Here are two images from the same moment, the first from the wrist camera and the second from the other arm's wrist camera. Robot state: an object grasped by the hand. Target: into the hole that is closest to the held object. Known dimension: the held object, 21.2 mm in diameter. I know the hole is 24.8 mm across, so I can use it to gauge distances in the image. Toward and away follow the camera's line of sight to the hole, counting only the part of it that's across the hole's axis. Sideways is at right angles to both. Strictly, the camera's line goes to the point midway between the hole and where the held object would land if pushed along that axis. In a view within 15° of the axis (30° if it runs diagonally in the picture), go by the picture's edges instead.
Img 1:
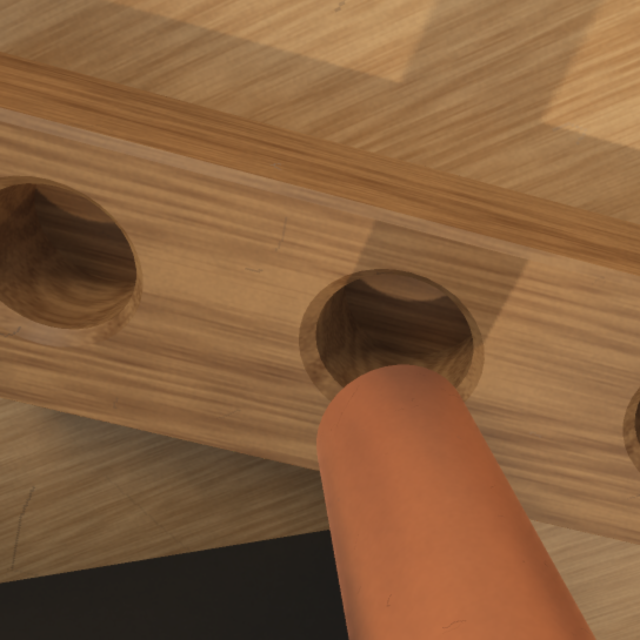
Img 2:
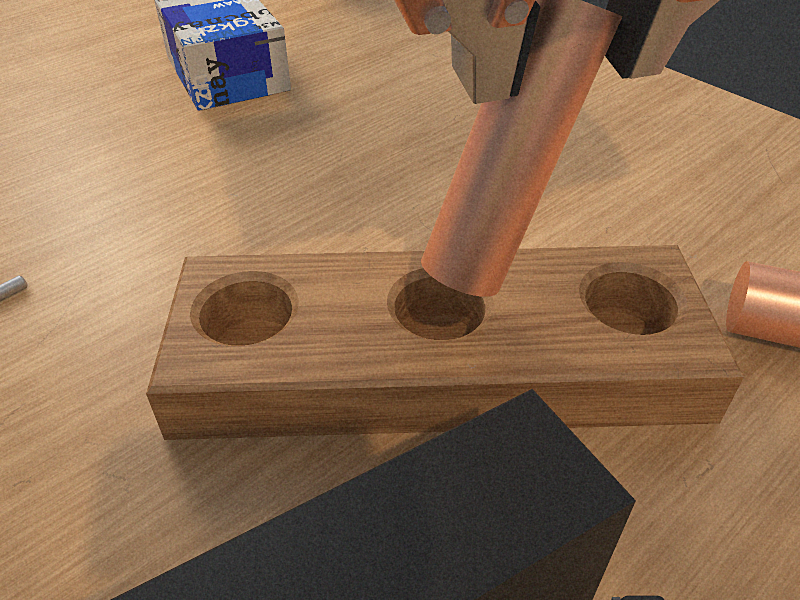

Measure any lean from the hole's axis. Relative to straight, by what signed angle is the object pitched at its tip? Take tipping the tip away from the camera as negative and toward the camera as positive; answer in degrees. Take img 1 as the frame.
-18°
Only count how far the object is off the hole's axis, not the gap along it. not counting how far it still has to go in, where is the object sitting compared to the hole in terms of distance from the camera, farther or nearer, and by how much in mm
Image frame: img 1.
farther, 4 mm
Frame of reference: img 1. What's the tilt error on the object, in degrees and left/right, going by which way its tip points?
18° left
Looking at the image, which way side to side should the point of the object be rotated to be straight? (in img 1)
Right
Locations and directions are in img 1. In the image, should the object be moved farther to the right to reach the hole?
No
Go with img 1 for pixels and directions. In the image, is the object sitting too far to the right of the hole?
Yes
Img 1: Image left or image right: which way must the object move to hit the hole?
Image left
